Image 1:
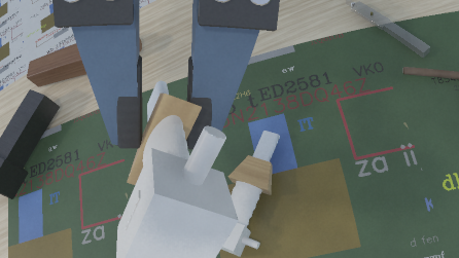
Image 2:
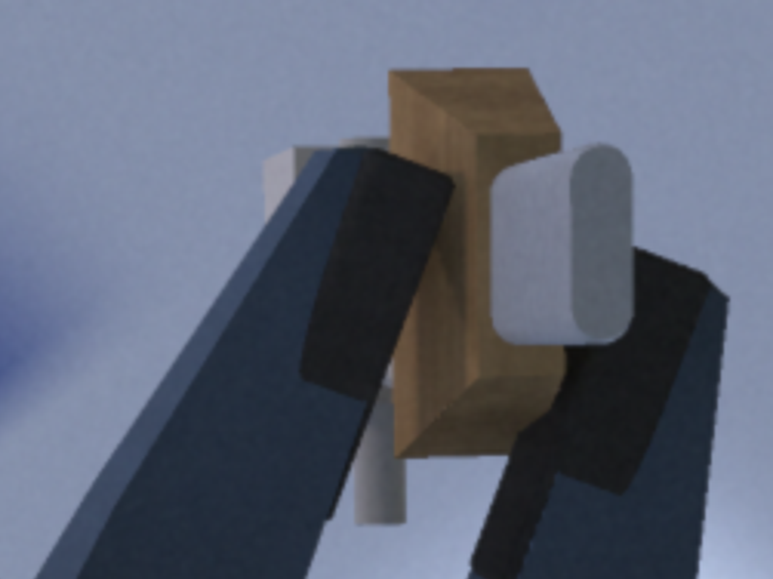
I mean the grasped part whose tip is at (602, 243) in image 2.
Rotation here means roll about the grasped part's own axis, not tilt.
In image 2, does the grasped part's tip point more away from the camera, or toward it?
Toward
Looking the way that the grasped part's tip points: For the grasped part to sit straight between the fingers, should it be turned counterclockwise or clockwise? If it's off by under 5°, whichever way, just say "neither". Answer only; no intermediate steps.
Counterclockwise
